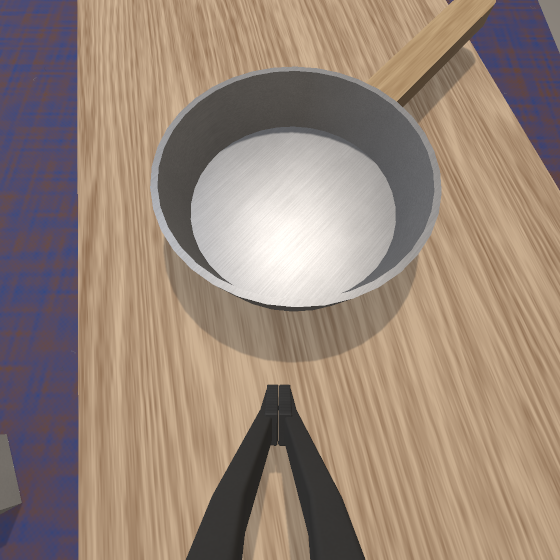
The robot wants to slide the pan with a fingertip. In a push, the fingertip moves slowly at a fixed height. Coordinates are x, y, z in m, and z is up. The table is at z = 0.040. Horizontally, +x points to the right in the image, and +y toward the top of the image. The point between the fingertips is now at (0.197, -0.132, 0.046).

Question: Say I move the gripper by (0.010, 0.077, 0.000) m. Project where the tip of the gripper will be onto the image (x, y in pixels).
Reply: (297, 250)

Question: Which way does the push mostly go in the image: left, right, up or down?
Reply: up

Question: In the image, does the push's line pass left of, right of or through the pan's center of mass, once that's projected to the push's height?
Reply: Through it

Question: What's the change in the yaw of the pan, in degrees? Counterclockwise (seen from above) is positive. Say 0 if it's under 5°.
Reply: 0
